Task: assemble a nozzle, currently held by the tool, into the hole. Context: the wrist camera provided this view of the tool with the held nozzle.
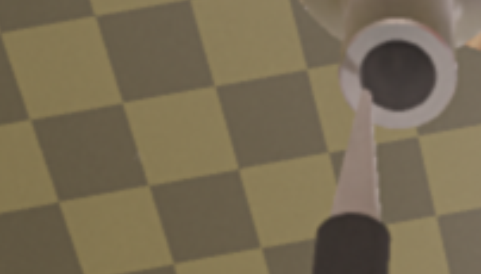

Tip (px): (365, 93)
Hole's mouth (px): (397, 76)
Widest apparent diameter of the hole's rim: 78 px
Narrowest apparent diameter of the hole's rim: 72 px
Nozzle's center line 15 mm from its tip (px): (358, 181)
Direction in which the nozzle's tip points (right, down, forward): [-0.04, -0.73, 0.68]
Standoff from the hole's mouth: 2 mm
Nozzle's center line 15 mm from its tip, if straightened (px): (360, 142)
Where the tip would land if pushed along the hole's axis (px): (366, 86)
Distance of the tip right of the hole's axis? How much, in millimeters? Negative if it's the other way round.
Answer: -4
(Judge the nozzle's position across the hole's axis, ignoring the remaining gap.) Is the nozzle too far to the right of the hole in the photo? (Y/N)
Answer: N
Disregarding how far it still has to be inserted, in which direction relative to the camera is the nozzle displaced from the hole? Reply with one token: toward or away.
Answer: away
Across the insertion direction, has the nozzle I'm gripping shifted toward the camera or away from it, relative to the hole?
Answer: It has shifted away from the camera.
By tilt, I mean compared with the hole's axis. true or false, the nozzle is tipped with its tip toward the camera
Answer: true
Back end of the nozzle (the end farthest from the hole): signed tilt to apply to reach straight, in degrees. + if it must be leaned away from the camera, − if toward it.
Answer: -21.7°
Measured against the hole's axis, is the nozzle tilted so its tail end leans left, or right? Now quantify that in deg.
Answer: 0.0 deg
